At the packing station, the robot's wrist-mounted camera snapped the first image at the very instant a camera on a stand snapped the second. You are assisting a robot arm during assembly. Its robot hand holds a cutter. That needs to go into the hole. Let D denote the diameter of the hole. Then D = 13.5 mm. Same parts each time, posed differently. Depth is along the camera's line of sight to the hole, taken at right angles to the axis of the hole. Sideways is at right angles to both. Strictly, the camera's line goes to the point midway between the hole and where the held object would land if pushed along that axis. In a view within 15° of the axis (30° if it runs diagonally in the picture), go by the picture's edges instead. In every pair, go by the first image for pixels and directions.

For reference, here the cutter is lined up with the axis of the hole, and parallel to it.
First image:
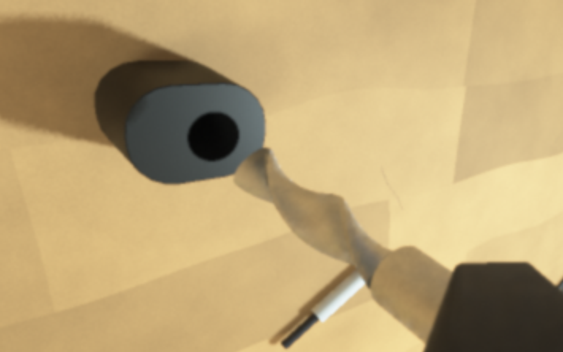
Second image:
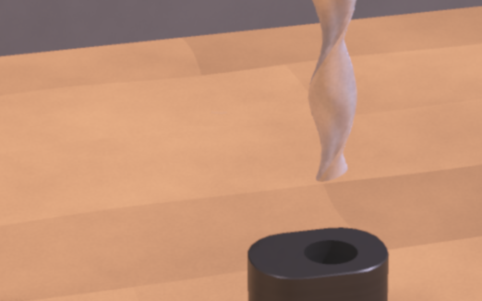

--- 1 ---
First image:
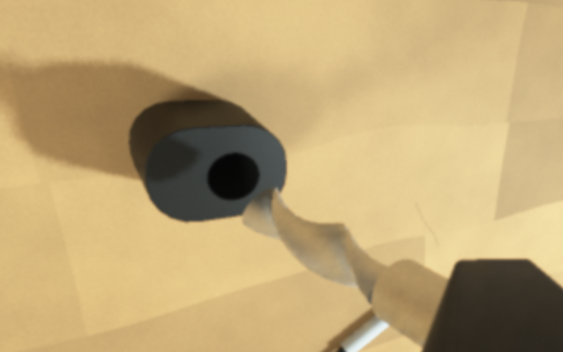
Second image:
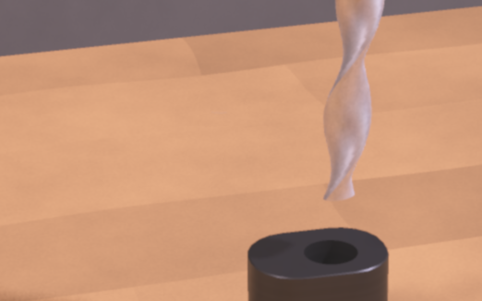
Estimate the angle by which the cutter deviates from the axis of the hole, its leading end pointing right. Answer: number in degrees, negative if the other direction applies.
-8.1
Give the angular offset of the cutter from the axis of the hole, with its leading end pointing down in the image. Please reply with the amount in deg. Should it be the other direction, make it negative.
+5.4
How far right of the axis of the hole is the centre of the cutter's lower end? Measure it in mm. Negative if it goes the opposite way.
+1
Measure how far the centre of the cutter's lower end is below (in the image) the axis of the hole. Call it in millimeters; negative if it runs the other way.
+2

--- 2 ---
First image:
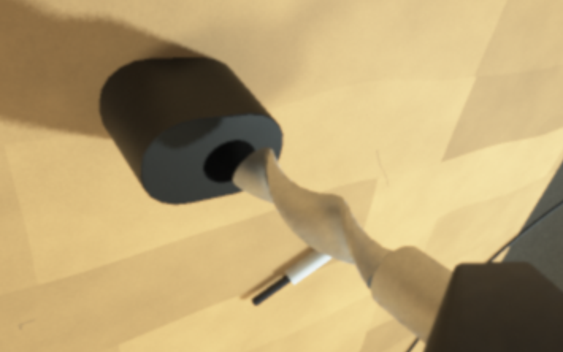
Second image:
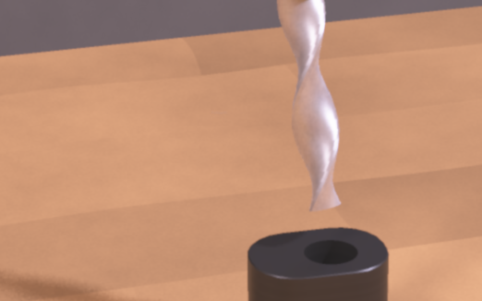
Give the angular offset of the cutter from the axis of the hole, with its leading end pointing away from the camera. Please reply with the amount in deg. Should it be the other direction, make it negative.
+16.7
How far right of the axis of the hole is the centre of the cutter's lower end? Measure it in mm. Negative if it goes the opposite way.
+4
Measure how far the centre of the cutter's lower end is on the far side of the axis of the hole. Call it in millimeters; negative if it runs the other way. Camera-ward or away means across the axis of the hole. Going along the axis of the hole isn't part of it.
-5

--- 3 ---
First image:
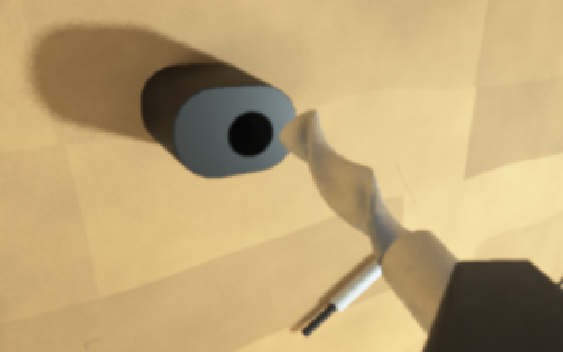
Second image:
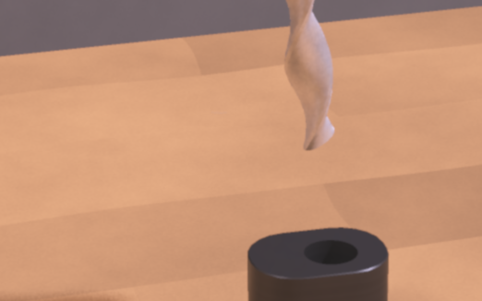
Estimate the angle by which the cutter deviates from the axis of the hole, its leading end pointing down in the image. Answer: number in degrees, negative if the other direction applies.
-10.7
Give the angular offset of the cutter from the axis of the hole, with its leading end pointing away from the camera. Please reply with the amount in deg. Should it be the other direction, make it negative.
+3.9
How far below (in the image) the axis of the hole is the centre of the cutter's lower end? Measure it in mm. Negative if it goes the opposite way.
-8
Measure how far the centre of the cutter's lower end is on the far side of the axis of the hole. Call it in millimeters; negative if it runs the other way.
-7

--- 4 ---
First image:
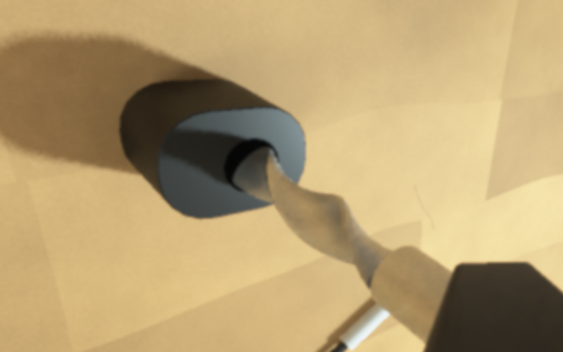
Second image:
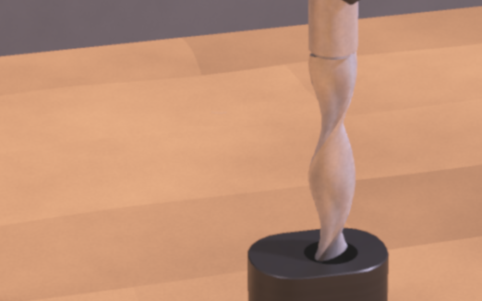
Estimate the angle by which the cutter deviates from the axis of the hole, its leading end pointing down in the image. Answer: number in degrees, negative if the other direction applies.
0.0
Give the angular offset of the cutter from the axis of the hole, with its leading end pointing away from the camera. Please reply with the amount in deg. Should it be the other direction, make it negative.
0.0
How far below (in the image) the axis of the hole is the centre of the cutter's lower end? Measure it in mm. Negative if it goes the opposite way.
0
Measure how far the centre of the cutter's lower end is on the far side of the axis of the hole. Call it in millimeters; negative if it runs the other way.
0
